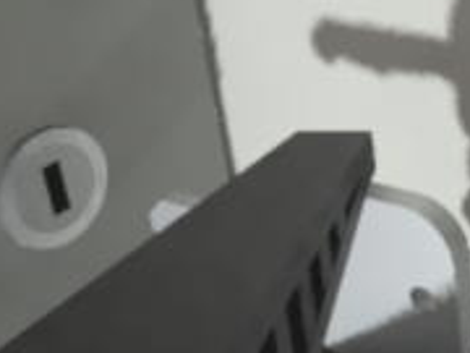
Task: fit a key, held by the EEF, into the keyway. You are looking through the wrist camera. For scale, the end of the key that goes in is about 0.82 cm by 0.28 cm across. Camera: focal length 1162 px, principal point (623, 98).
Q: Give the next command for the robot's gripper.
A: It's lined up and straight, so guide it straight in.
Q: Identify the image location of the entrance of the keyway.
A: (56, 188)
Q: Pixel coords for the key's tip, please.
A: (158, 216)
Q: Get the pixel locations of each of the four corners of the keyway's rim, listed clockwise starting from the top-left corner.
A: (40, 168), (58, 159), (71, 207), (54, 217)
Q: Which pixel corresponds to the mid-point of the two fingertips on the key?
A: (349, 256)
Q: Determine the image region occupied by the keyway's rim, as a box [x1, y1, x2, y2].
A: [40, 159, 71, 217]
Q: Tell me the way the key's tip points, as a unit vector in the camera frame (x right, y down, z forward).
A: [-0.90, -0.16, 0.41]
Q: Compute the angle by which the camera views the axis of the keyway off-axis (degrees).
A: 41°
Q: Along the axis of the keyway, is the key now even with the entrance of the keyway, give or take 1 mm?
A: No
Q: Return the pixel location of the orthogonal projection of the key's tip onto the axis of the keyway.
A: (158, 216)
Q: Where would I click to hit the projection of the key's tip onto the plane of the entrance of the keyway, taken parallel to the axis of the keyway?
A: (56, 188)
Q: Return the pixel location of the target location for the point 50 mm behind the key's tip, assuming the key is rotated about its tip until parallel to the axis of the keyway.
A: (442, 294)
